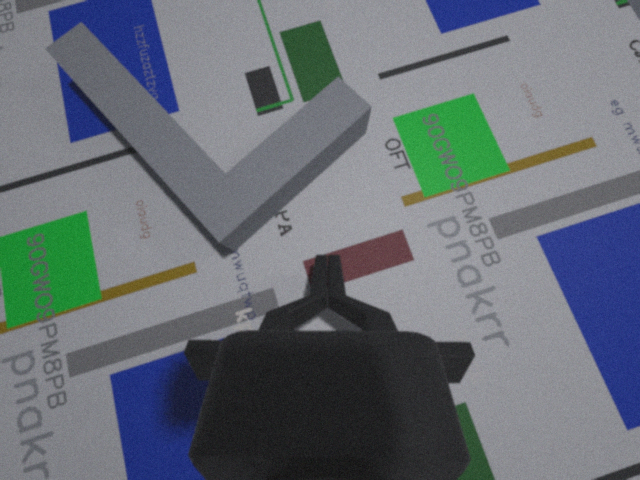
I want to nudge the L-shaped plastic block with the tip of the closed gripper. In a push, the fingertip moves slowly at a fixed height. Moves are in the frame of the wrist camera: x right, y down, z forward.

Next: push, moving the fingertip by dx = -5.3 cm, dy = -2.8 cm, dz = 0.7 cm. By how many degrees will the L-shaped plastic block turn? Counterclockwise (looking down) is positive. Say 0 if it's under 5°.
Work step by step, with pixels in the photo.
The push goes from (327, 262) to (224, 207).
In the photo, it goes mostly left.
The center of mass is at (206, 141).
The push's line passes below the center of mass.
Pushing left, below the center of mass, turns it clockwise.
Answer: -8
